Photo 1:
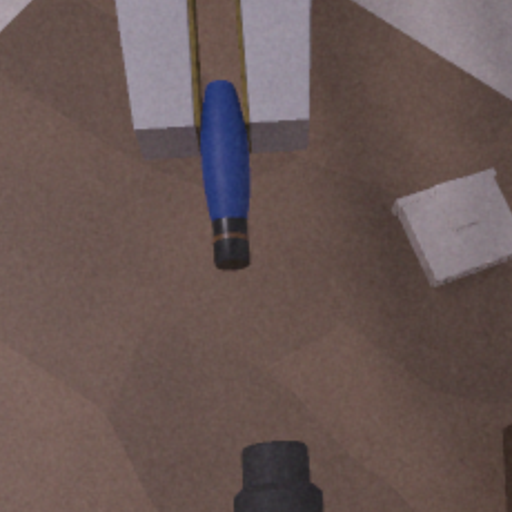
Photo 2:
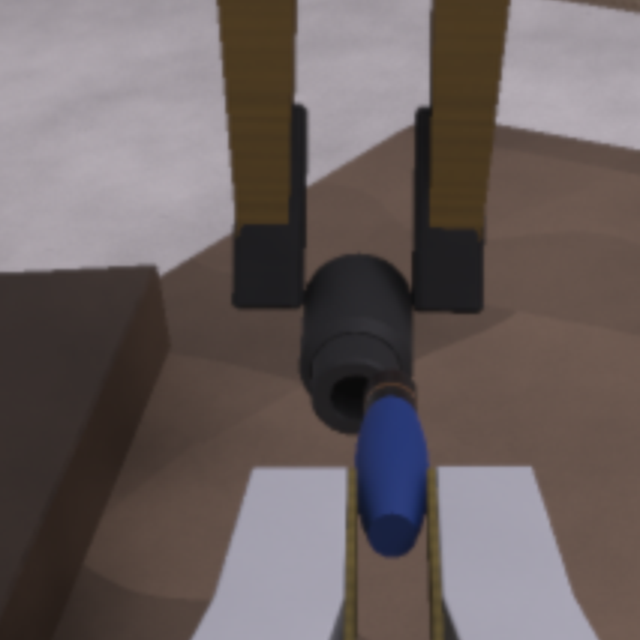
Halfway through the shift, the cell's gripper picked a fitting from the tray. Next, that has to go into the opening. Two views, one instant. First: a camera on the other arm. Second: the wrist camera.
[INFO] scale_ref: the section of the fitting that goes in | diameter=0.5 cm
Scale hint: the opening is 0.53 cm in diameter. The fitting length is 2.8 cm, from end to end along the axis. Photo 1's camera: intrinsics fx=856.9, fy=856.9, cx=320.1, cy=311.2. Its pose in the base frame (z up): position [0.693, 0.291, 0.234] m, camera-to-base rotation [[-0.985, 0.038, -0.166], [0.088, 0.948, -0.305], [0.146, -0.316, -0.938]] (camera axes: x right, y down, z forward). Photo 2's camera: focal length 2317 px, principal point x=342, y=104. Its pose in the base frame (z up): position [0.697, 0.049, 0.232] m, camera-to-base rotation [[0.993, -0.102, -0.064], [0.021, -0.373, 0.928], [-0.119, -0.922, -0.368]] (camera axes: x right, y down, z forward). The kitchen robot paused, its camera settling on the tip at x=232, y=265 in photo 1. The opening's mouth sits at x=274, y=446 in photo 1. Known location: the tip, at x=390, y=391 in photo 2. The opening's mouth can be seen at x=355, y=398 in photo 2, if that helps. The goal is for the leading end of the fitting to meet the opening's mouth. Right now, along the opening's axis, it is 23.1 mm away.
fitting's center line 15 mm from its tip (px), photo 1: x=225, y=165
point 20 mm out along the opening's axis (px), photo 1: x=264, y=316
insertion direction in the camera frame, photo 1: [0.09, 0.94, -0.32]
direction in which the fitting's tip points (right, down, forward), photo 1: [0.09, 0.96, -0.27]
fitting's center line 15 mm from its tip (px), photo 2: x=391, y=465
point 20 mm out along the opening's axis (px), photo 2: x=352, y=498
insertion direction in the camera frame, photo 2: [0.02, -0.38, 0.92]
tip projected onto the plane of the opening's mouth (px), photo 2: x=390, y=283
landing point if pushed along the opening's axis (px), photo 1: x=242, y=430

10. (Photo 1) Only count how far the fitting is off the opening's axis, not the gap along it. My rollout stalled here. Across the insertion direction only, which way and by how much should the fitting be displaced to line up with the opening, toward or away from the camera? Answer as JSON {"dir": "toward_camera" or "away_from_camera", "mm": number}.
{"dir": "away_from_camera", "mm": 14.0}

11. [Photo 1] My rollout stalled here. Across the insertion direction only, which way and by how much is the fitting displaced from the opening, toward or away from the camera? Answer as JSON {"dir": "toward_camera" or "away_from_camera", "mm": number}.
{"dir": "toward_camera", "mm": 14.0}

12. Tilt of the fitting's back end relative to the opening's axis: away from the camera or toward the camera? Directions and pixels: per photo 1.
toward

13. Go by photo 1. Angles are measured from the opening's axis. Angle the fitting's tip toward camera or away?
toward

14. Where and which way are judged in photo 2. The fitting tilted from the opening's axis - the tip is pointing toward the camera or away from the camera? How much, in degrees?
3° away
